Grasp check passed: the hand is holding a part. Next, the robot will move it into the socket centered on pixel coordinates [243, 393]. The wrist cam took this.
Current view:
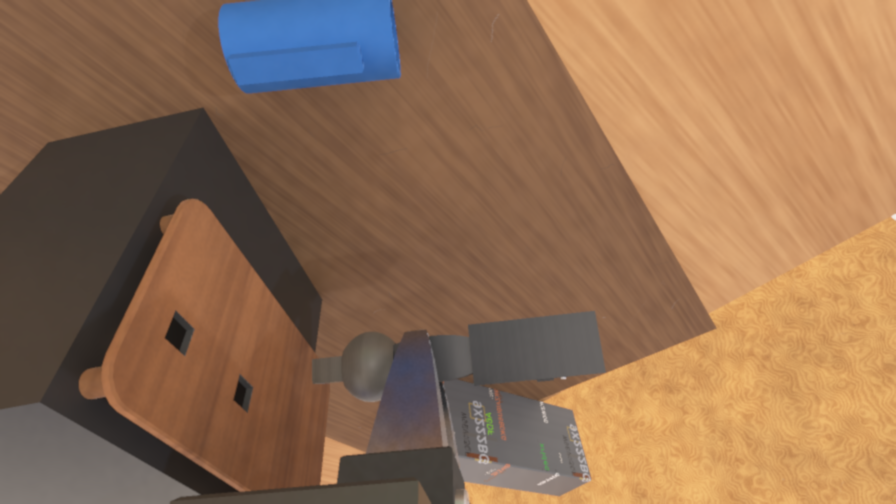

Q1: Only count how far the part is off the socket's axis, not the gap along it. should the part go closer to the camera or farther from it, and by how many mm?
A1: closer to the camera, 10.4 mm

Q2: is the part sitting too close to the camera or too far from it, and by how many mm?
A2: too far from the camera, 10.4 mm

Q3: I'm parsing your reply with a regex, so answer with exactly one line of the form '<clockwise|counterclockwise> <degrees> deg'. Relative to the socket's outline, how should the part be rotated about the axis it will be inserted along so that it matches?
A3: clockwise 28 deg

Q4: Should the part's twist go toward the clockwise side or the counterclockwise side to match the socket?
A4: clockwise

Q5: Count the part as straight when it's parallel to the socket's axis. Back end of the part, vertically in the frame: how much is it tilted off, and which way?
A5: 4°, down

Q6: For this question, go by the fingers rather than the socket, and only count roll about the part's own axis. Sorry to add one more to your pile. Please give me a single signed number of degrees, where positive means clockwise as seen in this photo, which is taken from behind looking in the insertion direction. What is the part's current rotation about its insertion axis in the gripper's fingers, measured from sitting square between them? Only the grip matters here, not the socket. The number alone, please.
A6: -28

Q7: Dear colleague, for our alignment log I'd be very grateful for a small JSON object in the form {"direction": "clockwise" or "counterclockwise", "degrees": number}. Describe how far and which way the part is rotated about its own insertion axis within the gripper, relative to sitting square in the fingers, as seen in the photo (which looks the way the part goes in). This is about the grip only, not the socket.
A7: {"direction": "counterclockwise", "degrees": 28}

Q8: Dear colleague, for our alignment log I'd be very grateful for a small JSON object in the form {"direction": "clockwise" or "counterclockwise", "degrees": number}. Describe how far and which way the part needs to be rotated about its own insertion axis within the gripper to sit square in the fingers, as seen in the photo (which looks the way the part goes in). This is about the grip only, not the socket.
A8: {"direction": "clockwise", "degrees": 28}

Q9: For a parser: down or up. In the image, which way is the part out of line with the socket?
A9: up

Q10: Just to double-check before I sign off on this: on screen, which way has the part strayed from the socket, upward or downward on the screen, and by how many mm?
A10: Upward, 2.0 mm

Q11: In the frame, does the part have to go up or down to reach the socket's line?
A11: It has to go down in the frame.
